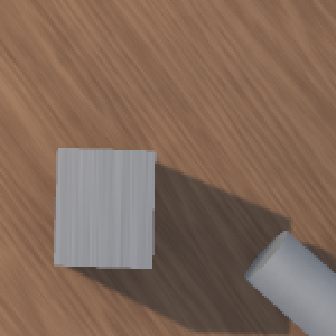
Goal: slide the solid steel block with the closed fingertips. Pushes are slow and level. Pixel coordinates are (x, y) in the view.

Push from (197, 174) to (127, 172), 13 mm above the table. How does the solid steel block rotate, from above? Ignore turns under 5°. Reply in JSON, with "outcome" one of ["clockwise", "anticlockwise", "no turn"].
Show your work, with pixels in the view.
In the view, it goes mostly left.
The center of mass is at (101, 208).
The push's line passes above the center of mass.
Pushing left, above the center of mass, turns it counterclockwise.
Answer: {"outcome": "anticlockwise"}
